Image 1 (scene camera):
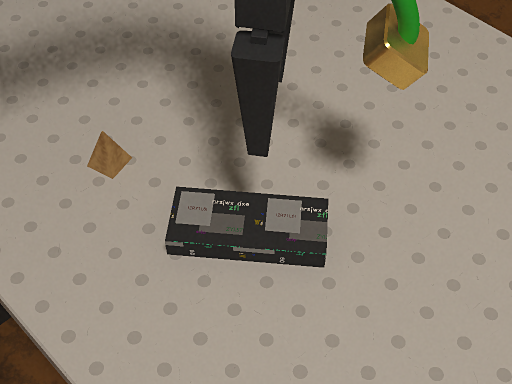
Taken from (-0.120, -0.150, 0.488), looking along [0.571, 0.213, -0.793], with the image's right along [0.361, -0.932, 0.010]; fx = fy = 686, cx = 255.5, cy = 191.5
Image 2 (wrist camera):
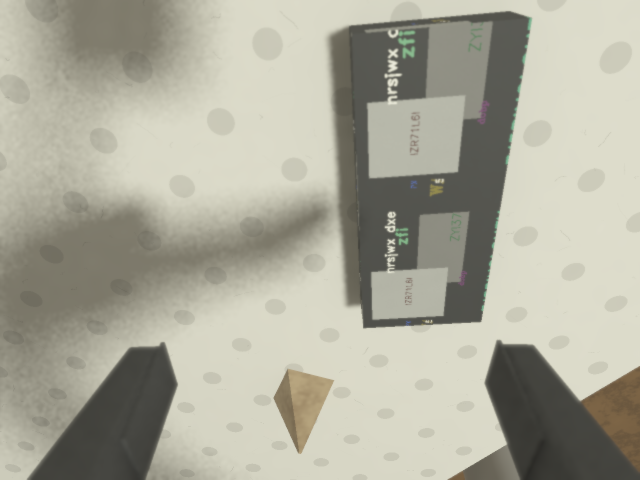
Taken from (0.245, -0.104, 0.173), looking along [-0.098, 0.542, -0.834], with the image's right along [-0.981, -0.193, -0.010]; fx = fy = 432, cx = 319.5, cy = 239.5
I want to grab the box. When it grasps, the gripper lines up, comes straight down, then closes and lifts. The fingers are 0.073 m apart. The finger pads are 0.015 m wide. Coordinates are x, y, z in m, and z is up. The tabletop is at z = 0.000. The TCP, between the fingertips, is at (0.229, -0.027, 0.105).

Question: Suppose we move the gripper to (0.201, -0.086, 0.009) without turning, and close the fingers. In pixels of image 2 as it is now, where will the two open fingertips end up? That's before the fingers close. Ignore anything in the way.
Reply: (335, 48) and (546, 43)

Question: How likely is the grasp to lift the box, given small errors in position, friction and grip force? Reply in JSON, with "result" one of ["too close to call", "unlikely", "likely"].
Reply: {"result": "likely"}

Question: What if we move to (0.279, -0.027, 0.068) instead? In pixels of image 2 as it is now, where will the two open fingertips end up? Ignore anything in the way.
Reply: (33, 239) and (283, 236)

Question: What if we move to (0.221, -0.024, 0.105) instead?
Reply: (203, 377) and (513, 375)

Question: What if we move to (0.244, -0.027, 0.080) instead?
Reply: (142, 284) and (408, 282)

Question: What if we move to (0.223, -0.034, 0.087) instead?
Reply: (213, 295) and (497, 293)

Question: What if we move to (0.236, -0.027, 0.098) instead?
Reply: (150, 336) and (451, 334)

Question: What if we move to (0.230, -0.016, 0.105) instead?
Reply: (168, 394) and (466, 393)

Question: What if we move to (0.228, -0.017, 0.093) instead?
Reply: (190, 353) and (462, 351)
